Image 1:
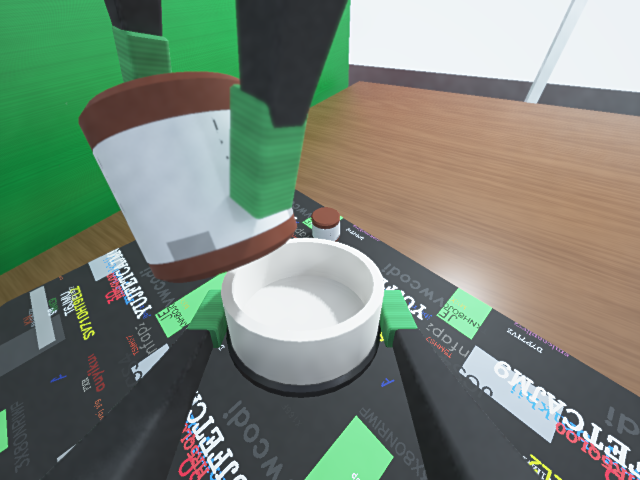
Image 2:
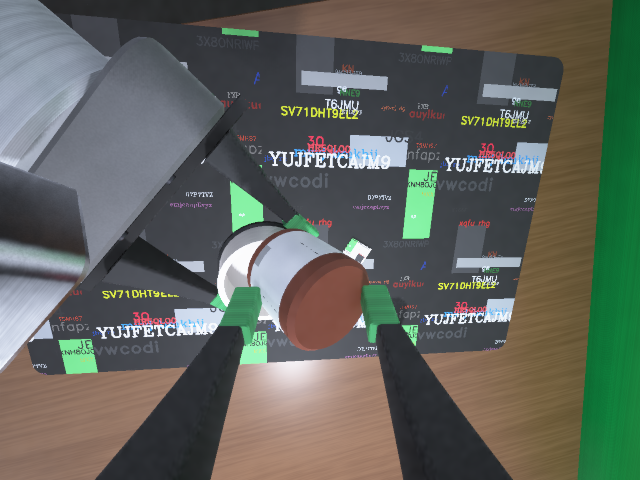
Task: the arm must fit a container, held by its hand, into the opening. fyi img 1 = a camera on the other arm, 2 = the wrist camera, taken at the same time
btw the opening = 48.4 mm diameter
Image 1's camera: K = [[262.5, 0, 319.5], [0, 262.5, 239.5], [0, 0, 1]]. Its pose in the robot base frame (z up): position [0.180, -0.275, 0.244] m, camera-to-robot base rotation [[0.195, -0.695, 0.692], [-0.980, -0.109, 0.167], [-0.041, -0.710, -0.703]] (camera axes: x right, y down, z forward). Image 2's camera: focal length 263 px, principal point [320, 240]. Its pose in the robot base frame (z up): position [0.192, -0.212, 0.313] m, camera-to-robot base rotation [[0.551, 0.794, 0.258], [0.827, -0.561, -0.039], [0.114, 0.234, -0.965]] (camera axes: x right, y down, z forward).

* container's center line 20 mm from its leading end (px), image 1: [206, 183]
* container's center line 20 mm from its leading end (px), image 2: [306, 284]
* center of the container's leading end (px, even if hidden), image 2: [284, 265]
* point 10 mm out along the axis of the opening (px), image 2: [270, 293]
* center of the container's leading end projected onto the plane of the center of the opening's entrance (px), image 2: [280, 250]

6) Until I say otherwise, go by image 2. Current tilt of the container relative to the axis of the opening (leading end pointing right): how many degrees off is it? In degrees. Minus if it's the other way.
-21

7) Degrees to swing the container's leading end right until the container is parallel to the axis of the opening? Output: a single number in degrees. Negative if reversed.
21
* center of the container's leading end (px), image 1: [233, 251]
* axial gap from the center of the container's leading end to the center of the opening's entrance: 15.7 mm

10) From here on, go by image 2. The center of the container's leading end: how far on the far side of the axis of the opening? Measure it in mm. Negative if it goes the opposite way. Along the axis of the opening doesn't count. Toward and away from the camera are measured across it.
-19.5

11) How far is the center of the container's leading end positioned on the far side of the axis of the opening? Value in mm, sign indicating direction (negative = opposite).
-19.5
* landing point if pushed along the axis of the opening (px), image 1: [240, 293]
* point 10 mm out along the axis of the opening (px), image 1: [303, 251]
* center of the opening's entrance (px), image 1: [303, 276]
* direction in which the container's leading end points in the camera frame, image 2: [-0.58, -0.34, 0.74]
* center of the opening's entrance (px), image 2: [268, 283]

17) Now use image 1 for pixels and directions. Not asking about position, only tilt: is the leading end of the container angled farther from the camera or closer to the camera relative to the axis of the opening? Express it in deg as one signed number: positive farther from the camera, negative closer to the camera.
-16

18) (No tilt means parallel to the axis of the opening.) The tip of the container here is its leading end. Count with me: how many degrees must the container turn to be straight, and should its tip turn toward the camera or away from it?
16 degrees, away from the camera.
